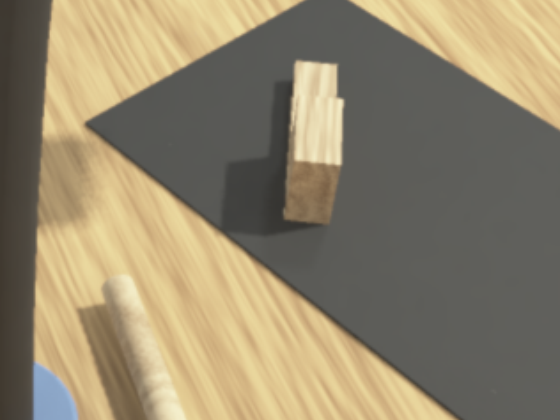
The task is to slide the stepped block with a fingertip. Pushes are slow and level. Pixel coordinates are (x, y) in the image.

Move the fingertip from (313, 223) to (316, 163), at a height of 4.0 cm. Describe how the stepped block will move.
It slides along with almost no turn.
